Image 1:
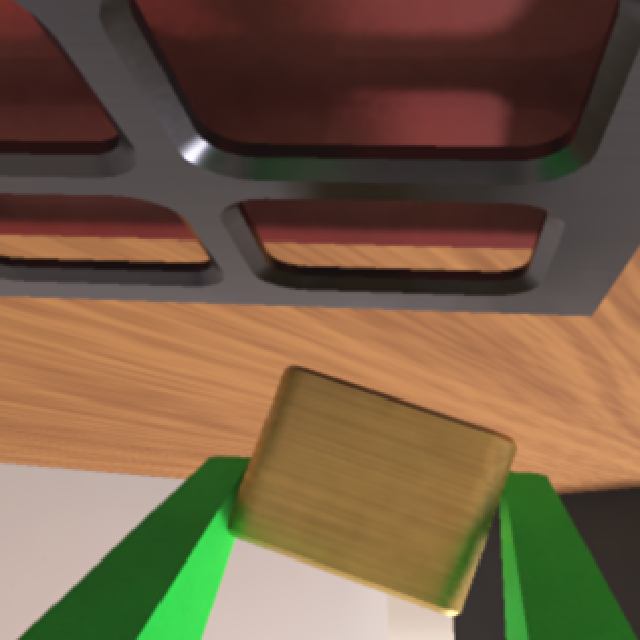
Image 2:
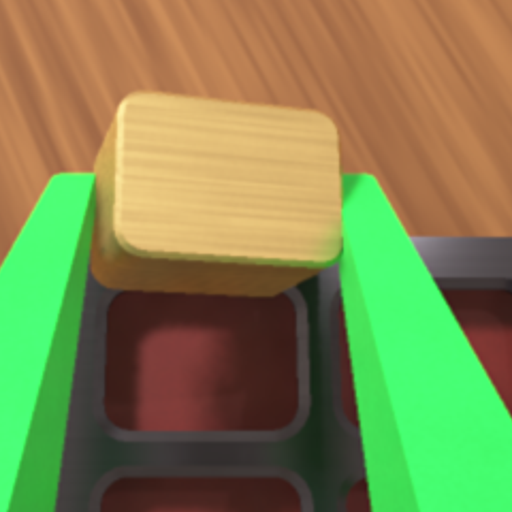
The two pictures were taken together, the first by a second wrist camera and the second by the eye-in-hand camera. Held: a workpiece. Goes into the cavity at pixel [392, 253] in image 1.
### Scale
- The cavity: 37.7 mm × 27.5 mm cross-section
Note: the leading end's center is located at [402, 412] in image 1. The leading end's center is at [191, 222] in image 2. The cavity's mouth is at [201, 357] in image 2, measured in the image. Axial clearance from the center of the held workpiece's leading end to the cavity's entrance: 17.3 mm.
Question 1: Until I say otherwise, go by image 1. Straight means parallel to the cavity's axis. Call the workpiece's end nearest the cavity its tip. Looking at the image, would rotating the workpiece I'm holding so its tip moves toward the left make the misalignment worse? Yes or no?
No

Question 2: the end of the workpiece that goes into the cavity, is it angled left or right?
right

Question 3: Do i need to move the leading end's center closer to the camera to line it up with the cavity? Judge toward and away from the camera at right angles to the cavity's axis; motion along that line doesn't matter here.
yes

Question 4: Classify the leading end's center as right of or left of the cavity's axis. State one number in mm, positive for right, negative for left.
3

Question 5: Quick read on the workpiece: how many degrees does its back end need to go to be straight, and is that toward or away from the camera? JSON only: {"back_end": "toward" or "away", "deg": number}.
{"back_end": "toward", "deg": 2}

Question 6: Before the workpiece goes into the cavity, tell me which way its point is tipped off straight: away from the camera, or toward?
Toward
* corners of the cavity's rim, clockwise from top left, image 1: [227, 205], [553, 212], [524, 292], [272, 284]
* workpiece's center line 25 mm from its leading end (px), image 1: [349, 562]
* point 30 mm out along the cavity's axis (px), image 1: [378, 477]
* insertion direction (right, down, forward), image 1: [0.07, -0.99, 0.12]
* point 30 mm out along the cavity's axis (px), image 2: [198, 339]
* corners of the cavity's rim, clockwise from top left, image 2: [106, 287], [296, 287], [300, 430], [101, 430]
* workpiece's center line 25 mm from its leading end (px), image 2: [232, 180]
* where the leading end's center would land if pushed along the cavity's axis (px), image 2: [193, 244]
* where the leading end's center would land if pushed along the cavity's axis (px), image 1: [408, 307]

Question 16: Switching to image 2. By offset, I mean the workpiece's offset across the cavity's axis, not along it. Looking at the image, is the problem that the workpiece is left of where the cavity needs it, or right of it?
It's left of it.
